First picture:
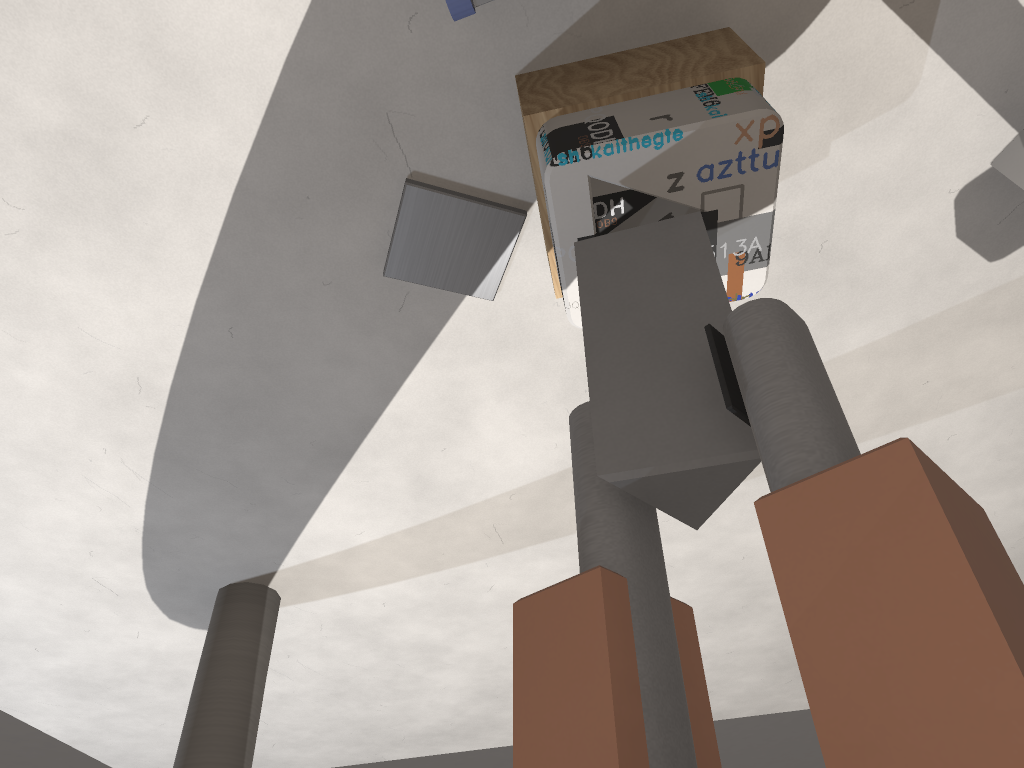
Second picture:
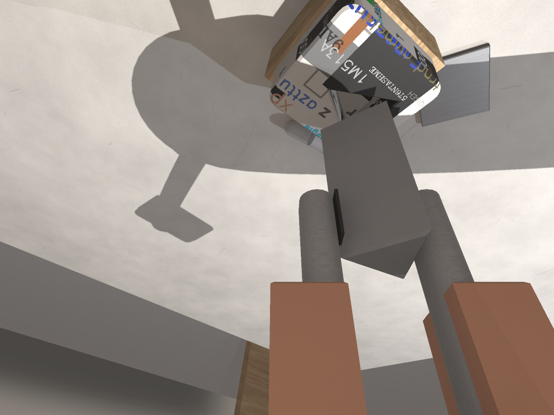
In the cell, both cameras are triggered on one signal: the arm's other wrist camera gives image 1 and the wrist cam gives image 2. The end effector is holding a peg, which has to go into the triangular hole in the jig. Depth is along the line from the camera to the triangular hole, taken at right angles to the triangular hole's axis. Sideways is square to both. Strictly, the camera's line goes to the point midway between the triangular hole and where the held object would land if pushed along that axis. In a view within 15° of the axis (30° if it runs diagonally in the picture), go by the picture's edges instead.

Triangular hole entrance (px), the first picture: (631, 226)
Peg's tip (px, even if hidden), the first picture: (640, 252)
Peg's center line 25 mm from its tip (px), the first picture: (653, 314)
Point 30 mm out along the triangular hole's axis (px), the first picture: (655, 287)
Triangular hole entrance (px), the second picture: (357, 113)
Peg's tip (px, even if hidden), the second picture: (358, 128)
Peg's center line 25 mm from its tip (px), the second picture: (367, 162)
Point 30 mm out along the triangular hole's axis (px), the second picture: (359, 150)
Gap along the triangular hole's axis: 13.1 mm
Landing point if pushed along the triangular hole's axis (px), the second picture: (358, 113)
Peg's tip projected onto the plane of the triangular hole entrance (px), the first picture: (631, 227)

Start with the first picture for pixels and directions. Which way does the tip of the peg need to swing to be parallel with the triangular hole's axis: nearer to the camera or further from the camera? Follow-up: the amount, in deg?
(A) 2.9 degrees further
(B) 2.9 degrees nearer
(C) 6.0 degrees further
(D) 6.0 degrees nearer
A

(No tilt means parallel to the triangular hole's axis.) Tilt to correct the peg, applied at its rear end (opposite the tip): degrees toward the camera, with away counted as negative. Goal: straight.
2.9°

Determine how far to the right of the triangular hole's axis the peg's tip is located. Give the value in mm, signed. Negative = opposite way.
-0.2

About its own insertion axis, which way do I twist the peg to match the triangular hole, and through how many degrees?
Clockwise, through 36.8 degrees.

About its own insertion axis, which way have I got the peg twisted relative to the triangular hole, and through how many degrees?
Counterclockwise, through 36.8 degrees.

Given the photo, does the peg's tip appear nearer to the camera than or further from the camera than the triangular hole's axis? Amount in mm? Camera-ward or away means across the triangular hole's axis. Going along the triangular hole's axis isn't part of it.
0.1 mm further

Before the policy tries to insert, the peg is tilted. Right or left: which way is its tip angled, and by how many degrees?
Right, 6.1 degrees

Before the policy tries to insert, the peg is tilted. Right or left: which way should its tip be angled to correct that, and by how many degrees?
Left, 6.1 degrees
